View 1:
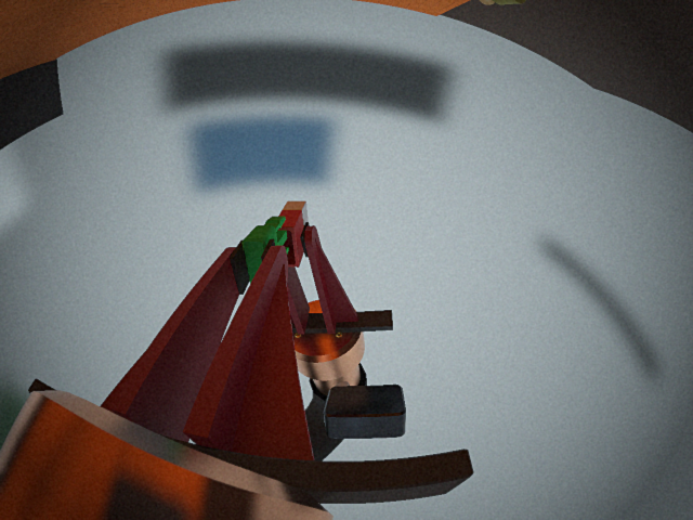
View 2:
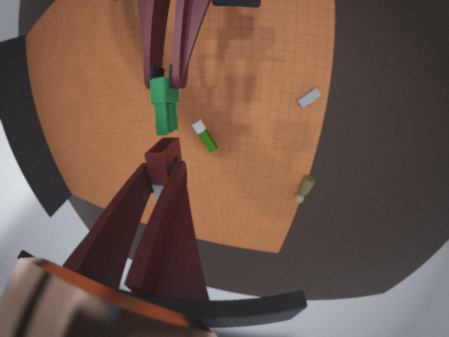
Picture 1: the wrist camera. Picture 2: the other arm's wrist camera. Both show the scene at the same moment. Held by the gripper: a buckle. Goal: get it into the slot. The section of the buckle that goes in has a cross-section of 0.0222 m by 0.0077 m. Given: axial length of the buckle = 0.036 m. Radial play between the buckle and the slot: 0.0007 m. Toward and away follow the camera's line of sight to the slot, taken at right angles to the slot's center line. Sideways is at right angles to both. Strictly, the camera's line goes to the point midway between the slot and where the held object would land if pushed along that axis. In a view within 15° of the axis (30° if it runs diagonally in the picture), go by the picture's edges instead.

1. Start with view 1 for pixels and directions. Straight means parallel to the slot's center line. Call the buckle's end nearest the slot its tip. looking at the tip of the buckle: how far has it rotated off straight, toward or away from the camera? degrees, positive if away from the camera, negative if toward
+7°
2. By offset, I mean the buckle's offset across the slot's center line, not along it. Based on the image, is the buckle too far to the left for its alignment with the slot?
Yes
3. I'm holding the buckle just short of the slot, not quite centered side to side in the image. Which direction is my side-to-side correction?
Rightward.
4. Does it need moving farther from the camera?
Yes.
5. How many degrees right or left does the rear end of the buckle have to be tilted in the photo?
4° right.
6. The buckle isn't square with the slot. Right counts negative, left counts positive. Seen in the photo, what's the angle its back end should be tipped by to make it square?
-4°
